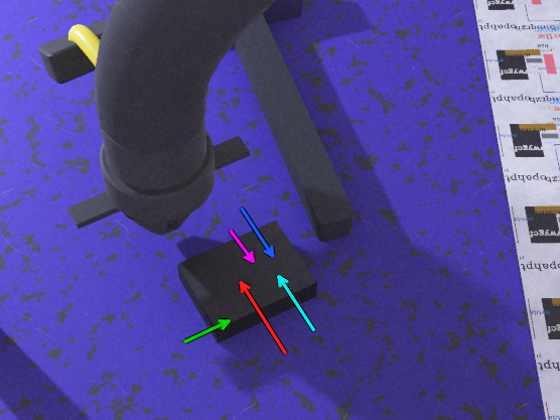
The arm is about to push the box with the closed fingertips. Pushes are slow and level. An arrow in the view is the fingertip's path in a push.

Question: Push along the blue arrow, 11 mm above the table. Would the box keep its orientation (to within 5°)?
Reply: No.
